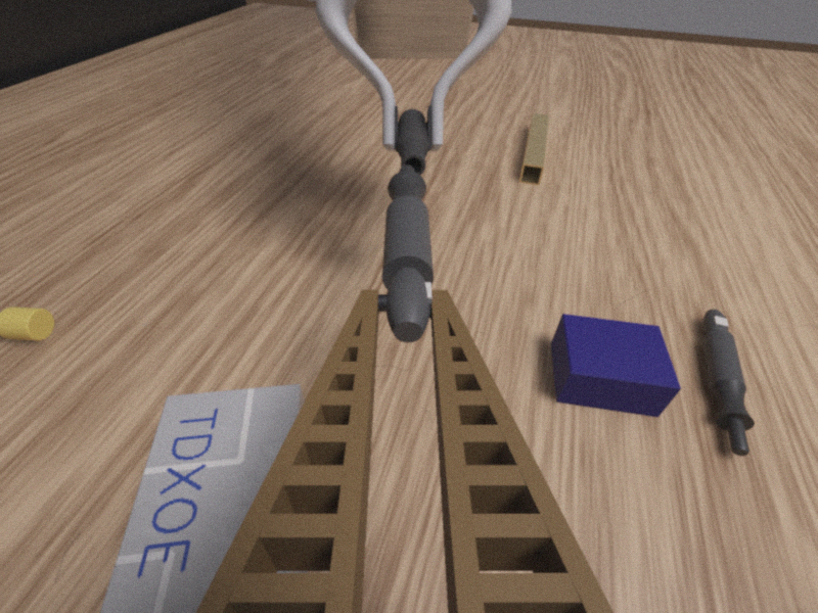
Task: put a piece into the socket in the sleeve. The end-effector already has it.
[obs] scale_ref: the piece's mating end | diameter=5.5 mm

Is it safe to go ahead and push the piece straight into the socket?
No. Shift the piece 2.3 mm right. Then push it straight in.
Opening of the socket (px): [413, 166]
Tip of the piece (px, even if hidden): [406, 171]
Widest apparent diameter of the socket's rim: 18 px
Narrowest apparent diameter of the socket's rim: 17 px
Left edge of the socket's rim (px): [404, 166]
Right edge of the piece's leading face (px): [413, 171]
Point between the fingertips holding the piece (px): [404, 297]
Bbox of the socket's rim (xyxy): [404, 157, 422, 174]
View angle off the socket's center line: 22.9°
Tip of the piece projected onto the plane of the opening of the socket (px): [406, 165]
